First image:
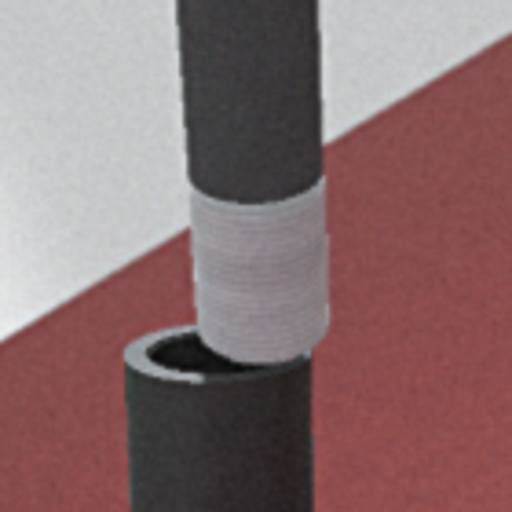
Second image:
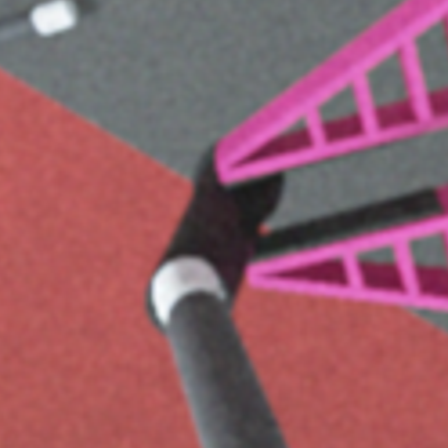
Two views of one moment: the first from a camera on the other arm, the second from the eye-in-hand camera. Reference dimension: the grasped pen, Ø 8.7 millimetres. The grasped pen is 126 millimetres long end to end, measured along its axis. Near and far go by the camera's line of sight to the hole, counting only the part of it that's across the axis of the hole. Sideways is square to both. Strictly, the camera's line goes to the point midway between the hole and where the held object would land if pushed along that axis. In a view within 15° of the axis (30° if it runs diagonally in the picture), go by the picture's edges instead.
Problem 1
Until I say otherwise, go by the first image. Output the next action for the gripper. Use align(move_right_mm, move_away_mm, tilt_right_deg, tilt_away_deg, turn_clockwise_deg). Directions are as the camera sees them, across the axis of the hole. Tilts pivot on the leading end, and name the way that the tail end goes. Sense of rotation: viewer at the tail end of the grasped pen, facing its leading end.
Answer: align(-3.1, 0.6, 1, 18, 0)
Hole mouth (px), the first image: (217, 351)
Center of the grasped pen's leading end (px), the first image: (263, 335)
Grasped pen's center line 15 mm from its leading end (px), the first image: (253, 135)
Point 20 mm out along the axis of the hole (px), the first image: (208, 55)
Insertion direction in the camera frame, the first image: [0.03, 0.99, 0.12]
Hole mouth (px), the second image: (188, 303)
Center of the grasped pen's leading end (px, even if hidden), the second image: (185, 285)
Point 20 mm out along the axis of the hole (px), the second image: (160, 370)
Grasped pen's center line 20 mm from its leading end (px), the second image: (206, 342)
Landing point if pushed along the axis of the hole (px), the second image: (186, 282)
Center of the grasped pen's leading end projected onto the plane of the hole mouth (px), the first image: (264, 353)
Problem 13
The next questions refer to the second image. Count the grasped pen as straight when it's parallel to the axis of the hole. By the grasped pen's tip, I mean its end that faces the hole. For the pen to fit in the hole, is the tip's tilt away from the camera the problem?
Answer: Yes
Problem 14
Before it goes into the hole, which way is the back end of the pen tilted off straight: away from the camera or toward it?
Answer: The back end is tilted 10° toward the camera.
